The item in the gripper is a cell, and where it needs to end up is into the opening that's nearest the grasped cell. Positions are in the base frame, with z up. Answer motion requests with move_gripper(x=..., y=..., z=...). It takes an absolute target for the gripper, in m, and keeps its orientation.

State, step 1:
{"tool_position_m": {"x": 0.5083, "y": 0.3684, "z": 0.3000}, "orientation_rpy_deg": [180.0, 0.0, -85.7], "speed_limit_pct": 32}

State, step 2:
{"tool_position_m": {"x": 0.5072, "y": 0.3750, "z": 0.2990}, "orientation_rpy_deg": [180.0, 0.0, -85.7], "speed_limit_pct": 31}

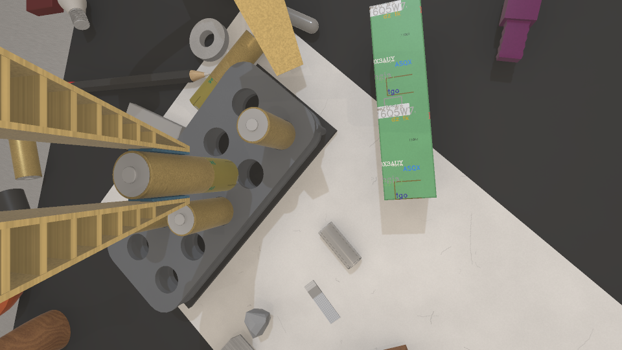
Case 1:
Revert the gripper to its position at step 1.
move_gripper(x=0.5083, y=0.3684, z=0.3000)
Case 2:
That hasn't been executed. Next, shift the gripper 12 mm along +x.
move_gripper(x=0.5192, y=0.3750, z=0.2990)
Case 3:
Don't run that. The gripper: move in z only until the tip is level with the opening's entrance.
move_gripper(x=0.5072, y=0.3750, z=0.2764)
